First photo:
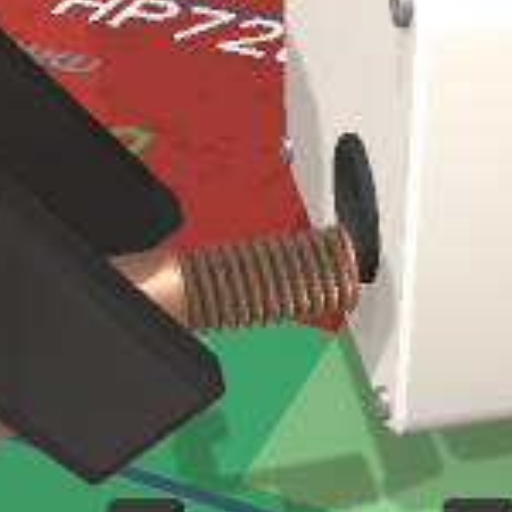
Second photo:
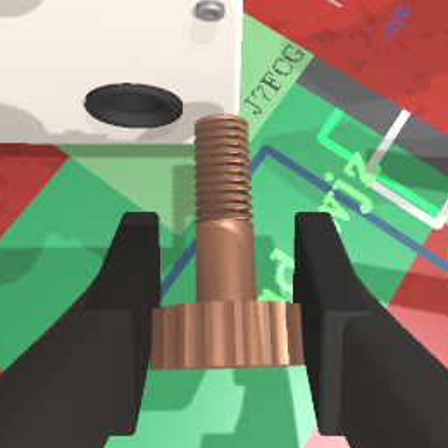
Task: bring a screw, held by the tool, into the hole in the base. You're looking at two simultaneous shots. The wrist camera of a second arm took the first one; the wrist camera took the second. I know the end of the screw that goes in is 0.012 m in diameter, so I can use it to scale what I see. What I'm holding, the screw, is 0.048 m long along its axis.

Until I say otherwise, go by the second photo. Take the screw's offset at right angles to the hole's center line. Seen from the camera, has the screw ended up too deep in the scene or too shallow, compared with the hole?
Too shallow
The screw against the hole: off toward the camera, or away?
toward the camera
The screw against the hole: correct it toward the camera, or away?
away
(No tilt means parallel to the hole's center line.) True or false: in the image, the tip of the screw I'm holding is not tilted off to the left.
False
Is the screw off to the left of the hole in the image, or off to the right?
It's off to the right.
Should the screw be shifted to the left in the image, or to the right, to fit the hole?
It should be shifted to the left.
